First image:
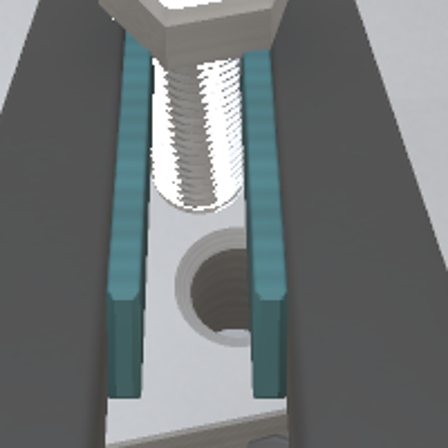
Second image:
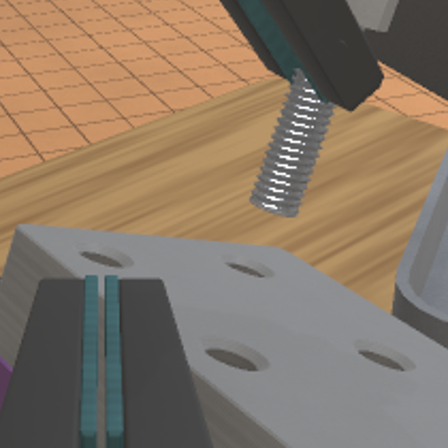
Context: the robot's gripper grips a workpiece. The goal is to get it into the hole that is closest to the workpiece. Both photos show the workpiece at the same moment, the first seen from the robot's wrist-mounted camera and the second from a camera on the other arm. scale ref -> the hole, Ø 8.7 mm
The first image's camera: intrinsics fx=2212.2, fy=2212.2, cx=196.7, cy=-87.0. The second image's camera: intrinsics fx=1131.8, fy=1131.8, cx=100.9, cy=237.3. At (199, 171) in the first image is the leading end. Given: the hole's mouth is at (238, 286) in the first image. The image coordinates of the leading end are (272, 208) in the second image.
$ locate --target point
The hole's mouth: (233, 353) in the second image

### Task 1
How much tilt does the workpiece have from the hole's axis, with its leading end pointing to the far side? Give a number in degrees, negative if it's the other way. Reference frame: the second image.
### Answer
0

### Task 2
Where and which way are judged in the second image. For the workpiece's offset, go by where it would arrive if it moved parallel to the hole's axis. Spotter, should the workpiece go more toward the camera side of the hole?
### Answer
Yes

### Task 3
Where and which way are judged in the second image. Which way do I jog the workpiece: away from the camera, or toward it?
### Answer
toward

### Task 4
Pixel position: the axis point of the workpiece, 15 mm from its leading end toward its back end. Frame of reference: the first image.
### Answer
(199, 84)

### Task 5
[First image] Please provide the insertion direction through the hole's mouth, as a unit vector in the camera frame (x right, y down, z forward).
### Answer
[0.00, 0.54, 0.84]

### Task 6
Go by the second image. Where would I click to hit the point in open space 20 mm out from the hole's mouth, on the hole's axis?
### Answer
(277, 233)

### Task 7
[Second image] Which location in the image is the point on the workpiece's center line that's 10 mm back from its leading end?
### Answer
(295, 145)

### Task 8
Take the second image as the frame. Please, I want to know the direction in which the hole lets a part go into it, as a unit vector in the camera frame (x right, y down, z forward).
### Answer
[-0.29, 0.92, 0.28]

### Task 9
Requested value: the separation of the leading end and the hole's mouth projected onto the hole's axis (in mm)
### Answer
22.8

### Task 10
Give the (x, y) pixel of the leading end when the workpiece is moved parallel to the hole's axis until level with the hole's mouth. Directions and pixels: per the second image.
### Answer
(224, 343)

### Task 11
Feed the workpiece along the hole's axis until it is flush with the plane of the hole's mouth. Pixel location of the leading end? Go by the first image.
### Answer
(199, 284)
